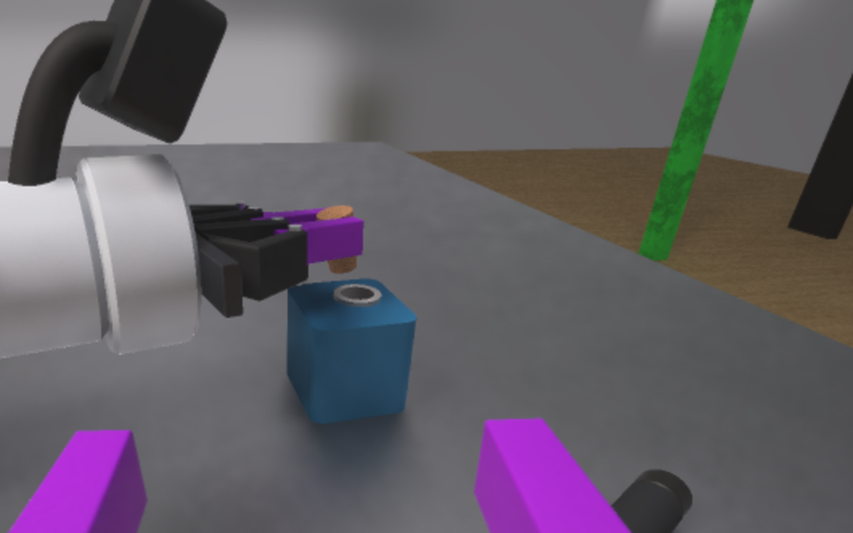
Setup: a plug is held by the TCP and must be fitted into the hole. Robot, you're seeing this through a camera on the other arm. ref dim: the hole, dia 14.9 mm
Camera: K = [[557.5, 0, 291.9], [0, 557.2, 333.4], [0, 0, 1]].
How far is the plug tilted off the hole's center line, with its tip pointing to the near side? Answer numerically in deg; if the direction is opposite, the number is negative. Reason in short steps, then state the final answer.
If it were straight, the plug would be seen about 70° from end-on
It's seen about 65° from end-on
Its top leans 70 - 65 = 5° to the near side, so its tip points to the far side
Answer: -5
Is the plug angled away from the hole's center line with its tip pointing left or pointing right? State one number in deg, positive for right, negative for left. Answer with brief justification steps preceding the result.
Tip at [343, 267]
20 mm back along its center line: [336, 224]
If it were straight, that would be at [346, 222]
The difference has a component of 9.4 px left
At about 2.4 px/mm, that's 9.4 / 2.4 = 3.9 mm
Its top leans asin(3.9 / 20) = 11° that way, so its tip points right
Answer: 11
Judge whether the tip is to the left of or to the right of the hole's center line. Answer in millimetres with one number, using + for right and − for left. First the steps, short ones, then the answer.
Tip at [343, 267], hole at [357, 293]
Gap along the axis ≈ 12.1 mm
Pushed straight in, it lands at [341, 293]
Its miss has a component of 15.6 px left
Scale that way ≈ 2.26 px/mm
Offset = 15.6 / 2.26 = 6.9 mm
Answer: -6.9
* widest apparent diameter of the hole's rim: 34 px
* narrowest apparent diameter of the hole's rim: 13 px
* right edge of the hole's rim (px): [374, 294]
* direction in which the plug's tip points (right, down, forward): [0.19, 0.84, 0.51]
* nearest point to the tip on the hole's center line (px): [359, 267]
